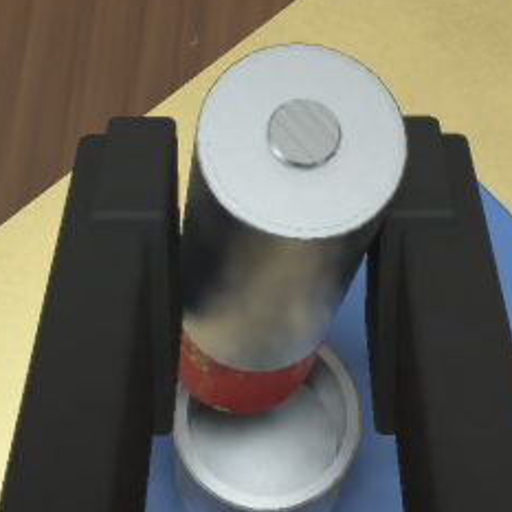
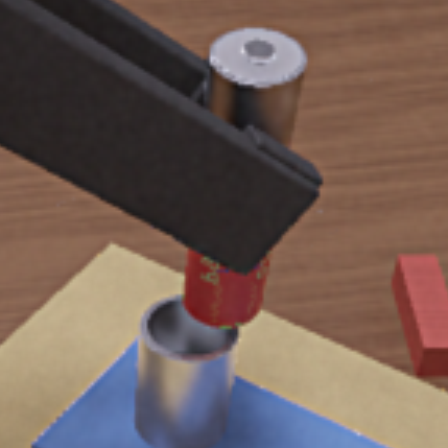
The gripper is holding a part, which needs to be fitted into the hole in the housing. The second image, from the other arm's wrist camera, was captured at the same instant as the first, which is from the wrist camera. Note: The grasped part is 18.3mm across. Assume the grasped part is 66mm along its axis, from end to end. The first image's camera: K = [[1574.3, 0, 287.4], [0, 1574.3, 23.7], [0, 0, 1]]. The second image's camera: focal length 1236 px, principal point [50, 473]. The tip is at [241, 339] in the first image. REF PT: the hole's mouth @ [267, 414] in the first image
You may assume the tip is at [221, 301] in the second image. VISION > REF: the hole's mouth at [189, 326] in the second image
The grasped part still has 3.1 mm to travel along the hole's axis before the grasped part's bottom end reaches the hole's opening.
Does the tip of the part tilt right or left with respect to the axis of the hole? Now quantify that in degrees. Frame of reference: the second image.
Left, 1°
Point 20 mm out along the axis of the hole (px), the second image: [196, 258]
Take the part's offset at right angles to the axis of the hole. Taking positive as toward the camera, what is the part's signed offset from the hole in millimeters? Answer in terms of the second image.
-6.2 mm
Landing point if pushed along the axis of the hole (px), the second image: [220, 311]
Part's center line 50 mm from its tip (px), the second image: [248, 120]
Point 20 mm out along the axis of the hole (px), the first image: [273, 372]
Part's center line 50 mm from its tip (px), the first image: [284, 197]
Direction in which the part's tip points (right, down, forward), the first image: [-0.11, 0.44, 0.89]
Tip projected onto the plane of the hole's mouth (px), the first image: [240, 346]
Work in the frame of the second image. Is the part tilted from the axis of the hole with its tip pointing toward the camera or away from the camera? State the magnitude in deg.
Away, 3°
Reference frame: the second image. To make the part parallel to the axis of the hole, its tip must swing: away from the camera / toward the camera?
Toward
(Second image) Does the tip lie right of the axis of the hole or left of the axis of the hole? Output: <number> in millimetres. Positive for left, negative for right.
-6.6
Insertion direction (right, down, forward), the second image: [0.01, 0.65, 0.76]
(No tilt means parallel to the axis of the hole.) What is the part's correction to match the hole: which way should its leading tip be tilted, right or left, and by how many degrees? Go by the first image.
Right, 3 degrees
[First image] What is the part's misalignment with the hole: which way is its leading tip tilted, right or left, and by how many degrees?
Left, 3 degrees
